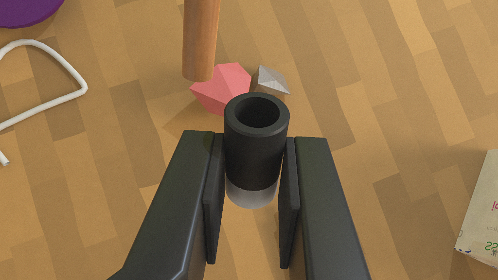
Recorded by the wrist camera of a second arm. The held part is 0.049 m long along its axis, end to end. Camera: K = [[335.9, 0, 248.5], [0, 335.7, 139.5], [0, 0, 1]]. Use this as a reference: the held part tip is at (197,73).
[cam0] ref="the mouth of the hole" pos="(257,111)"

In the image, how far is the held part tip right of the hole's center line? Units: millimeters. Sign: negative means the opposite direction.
-11

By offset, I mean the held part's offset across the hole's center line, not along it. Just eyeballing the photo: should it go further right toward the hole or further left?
It should go further right.

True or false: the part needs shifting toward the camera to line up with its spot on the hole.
True

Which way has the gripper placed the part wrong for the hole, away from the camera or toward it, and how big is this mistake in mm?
Away from the camera, 11 mm.

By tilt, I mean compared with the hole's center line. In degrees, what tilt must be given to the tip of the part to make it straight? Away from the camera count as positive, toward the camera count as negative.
+6°
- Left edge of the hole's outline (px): (234,111)
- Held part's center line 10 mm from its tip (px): (200,26)
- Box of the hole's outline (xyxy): [234, 97, 279, 127]
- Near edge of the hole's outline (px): (258,127)
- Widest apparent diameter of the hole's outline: 46 px
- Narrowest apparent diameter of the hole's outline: 31 px
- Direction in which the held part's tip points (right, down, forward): [-0.16, 0.74, 0.65]

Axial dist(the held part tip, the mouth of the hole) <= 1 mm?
Yes
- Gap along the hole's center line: 1 mm
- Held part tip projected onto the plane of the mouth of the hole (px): (197,76)
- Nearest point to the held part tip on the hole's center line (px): (257,109)
